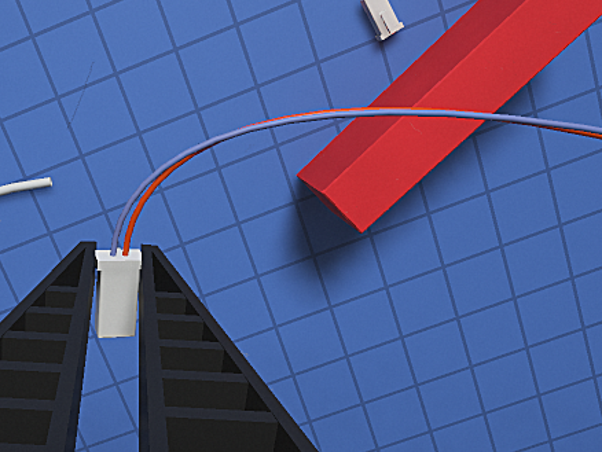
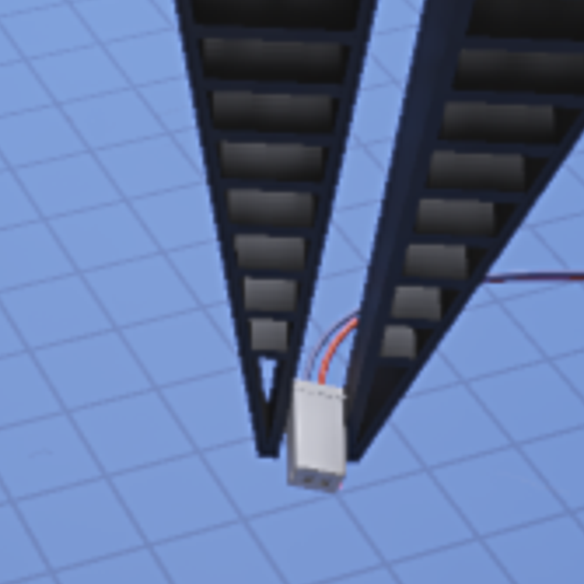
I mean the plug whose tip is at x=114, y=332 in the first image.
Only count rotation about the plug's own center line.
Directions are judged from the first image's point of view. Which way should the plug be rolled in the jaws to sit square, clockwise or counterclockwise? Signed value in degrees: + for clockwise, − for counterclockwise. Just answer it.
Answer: 12
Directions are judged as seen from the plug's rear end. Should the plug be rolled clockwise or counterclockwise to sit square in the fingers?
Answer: clockwise
